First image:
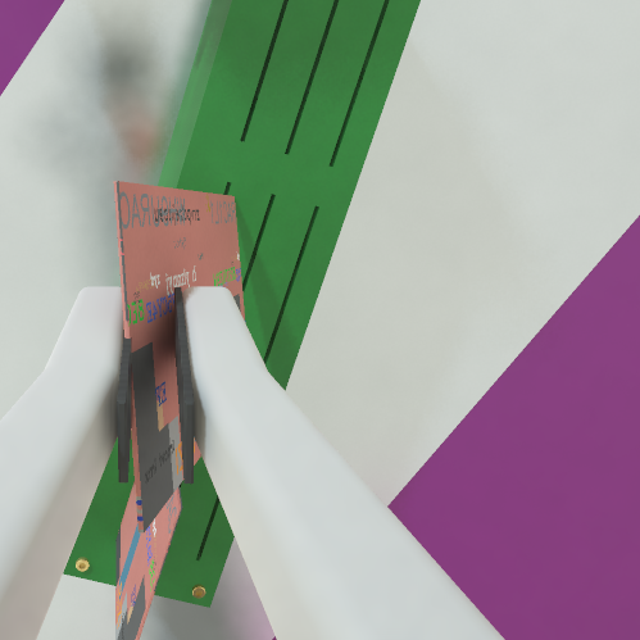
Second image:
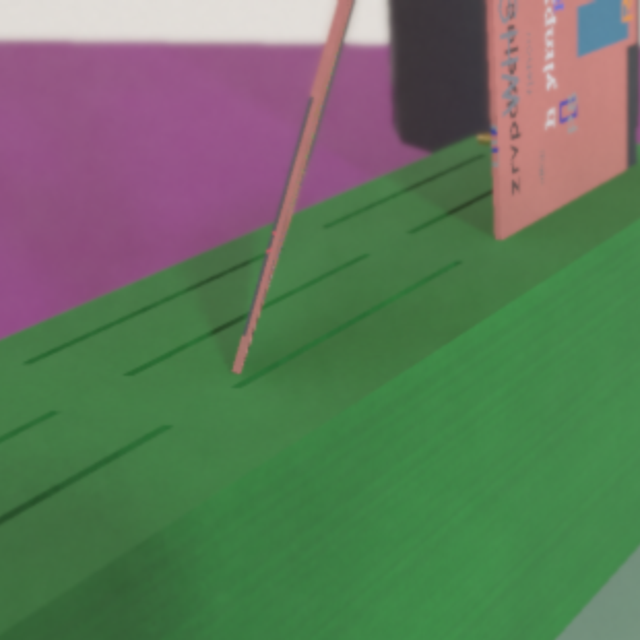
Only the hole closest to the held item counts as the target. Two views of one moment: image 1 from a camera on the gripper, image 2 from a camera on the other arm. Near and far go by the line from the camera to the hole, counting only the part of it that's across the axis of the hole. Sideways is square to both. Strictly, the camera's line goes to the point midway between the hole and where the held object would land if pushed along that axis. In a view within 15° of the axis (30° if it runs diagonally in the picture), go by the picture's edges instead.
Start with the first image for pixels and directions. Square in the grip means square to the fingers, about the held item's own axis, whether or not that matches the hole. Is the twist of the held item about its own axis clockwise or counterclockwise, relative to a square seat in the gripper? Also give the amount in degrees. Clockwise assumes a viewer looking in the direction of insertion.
counterclockwise, 4°
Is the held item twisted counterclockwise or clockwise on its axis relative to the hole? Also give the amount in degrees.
counterclockwise, 23°
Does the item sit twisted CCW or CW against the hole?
It sits twisted 23° CCW.
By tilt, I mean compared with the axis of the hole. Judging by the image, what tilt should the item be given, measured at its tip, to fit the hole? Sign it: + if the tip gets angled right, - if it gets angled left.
-13°
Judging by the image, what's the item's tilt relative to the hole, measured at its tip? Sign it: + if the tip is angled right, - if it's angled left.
13°
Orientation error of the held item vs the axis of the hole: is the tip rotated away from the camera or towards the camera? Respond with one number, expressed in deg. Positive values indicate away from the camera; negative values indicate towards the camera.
23
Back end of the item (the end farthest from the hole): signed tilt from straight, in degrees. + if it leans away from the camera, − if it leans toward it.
-23°
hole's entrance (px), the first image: (245, 281)
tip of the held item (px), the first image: (241, 291)
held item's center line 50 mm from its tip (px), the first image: (192, 318)
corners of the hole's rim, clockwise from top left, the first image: (270, 197), (274, 198), (221, 361), (217, 360)
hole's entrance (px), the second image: (260, 308)
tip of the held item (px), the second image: (277, 247)
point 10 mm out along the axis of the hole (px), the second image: (253, 224)
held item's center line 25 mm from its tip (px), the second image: (332, 54)
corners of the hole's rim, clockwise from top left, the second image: (128, 372), (359, 255), (368, 256), (137, 373)
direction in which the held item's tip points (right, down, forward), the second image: [-0.32, 0.72, 0.61]
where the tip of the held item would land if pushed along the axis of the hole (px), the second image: (282, 307)
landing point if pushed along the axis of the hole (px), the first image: (236, 282)
